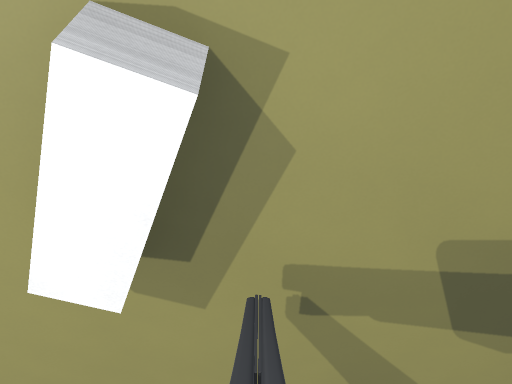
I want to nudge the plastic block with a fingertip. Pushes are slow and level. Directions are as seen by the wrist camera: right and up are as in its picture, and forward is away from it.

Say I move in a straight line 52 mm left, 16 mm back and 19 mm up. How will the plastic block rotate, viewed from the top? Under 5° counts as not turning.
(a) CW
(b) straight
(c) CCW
a
